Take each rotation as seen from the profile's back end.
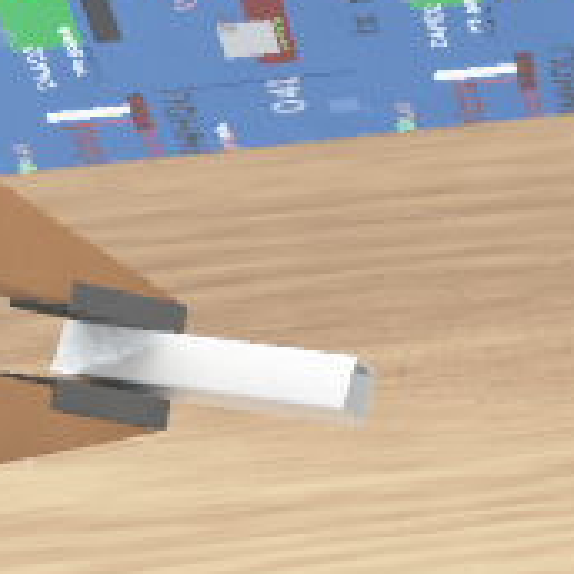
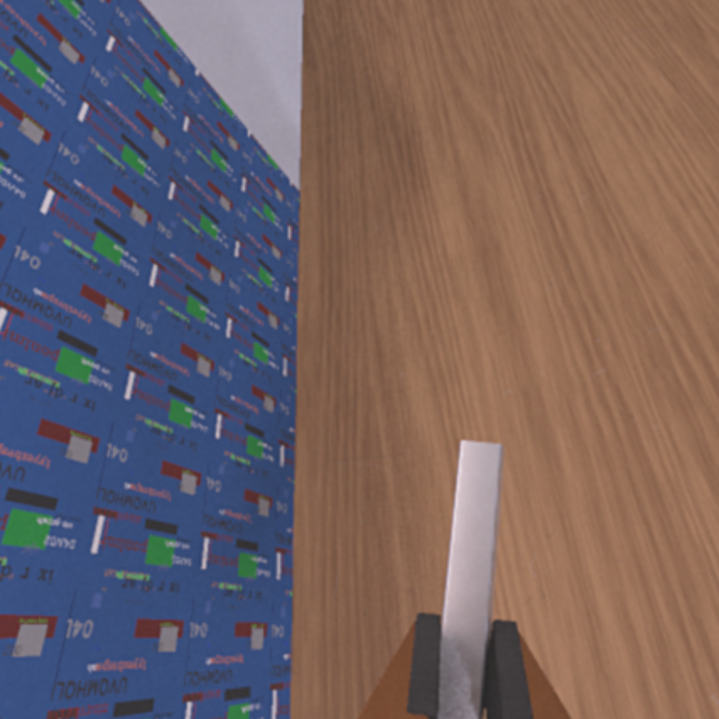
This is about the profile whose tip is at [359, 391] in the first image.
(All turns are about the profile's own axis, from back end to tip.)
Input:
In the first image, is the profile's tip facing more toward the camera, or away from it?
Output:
Toward
